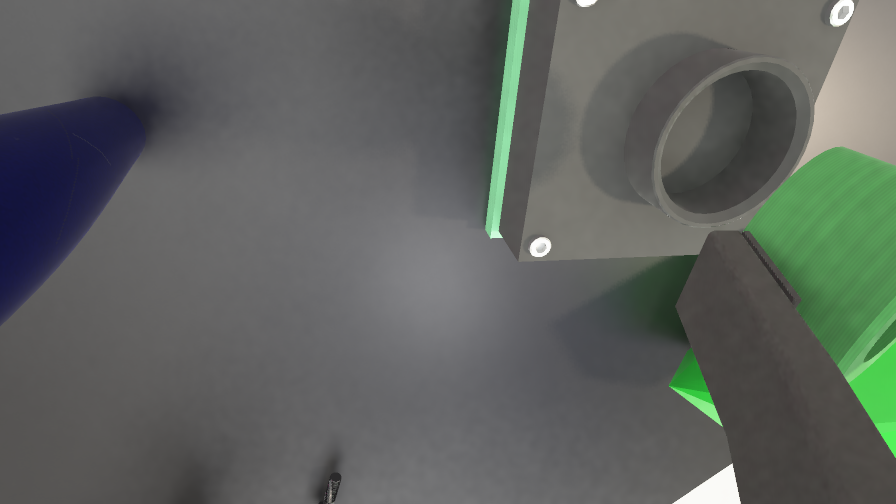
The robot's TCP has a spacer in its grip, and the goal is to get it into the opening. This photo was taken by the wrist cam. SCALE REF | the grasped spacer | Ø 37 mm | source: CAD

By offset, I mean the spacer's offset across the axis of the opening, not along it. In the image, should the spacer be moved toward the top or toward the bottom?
Top
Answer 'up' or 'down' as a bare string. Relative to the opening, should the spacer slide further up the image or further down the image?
up
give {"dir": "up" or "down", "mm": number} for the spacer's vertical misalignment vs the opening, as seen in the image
{"dir": "down", "mm": 11.8}
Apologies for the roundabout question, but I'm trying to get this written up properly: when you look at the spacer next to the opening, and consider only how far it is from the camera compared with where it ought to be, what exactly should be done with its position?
Move it farther from the camera
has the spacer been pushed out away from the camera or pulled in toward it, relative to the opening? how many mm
pulled in toward the camera, 10.4 mm
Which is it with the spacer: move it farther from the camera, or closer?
Move it farther from the camera, 10.4 mm.
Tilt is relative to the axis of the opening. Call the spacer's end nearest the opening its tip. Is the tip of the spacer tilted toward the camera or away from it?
toward
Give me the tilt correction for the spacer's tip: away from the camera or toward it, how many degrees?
Away from the camera, 21.2°
